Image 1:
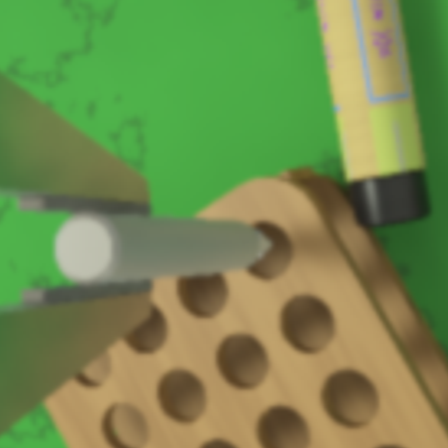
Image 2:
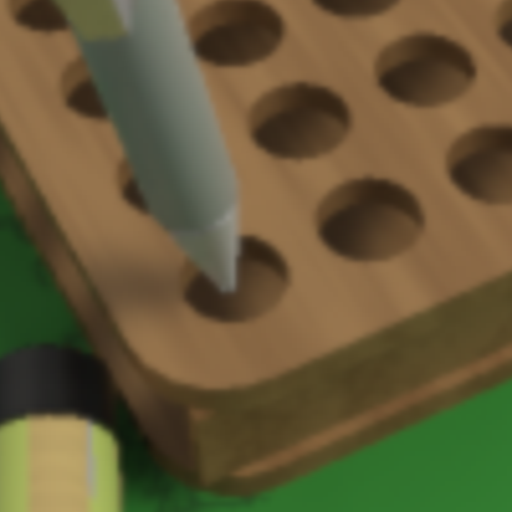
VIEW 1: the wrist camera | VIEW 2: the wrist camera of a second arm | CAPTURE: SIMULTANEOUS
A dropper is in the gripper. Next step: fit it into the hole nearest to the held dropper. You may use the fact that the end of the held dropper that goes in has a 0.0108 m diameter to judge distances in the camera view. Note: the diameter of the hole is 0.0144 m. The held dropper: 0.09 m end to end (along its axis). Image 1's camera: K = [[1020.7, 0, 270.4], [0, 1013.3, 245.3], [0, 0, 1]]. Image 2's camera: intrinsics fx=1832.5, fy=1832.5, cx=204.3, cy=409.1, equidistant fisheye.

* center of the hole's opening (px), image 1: (264, 250)
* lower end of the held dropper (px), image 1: (266, 244)
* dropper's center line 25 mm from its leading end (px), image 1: (230, 245)
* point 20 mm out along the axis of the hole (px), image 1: (227, 262)
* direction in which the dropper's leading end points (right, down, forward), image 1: [0.30, -0.01, 0.95]
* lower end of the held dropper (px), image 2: (227, 285)
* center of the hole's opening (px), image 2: (233, 277)
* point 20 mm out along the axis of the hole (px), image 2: (223, 178)
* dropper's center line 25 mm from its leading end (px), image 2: (187, 179)
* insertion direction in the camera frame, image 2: [0.08, 0.54, 0.84]
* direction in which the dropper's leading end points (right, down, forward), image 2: [0.20, 0.44, 0.88]
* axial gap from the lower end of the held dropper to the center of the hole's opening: 0 mm
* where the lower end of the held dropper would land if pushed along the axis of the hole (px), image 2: (227, 286)
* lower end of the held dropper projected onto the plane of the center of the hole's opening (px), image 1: (267, 244)

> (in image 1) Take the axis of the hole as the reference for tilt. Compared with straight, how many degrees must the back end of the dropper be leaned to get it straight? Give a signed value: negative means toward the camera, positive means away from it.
+8°

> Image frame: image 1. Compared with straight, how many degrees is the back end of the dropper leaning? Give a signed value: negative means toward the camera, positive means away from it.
-8°

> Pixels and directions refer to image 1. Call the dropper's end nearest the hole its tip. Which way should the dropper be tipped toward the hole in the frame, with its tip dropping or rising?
rising

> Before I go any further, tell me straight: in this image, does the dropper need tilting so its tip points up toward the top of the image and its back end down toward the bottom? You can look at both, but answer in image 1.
Yes

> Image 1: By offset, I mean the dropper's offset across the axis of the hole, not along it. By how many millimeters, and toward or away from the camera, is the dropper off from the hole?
1 mm toward the camera.

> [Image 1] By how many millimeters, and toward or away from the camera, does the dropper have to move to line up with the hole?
1 mm away from the camera.

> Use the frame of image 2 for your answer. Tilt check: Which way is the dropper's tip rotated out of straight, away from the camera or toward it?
The tip is rotated 6° away from the camera.
